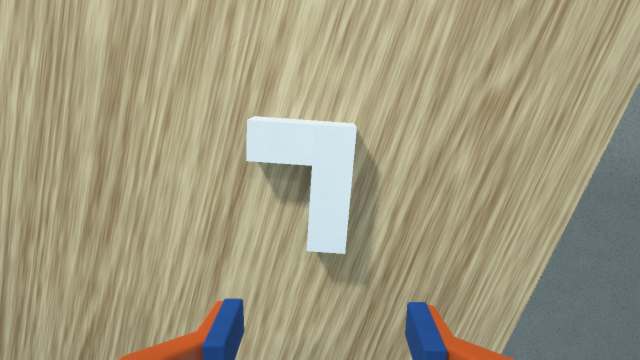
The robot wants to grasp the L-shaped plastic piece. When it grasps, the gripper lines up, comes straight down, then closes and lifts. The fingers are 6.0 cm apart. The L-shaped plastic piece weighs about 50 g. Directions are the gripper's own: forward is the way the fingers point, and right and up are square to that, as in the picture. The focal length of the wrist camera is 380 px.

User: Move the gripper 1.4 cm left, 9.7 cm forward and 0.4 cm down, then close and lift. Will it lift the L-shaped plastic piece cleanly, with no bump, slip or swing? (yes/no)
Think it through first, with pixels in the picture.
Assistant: Open fingertips: [255, 227] and [351, 228]
Their height above the table: 1.0 cm
Way in: clear.
The fingers overlap it by 1.1 cm from their tips.
Width at the pads: 2.6 cm
Once gripped, the pads press on it about 5° from head-on.
Weight: about 50 g
Center of mass: [314, 171], 3.7 cm horizontally from the middle of where it's gripped
The pads can hold that.
Answer: yes

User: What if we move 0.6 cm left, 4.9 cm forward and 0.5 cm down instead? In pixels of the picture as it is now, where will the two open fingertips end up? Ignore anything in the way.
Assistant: [252, 265] and [372, 267]

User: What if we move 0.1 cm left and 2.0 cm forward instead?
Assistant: [251, 287] and [393, 289]

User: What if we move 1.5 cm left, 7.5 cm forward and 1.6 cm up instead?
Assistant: [245, 208] and [353, 210]

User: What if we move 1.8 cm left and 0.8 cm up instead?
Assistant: [194, 294] and [357, 297]
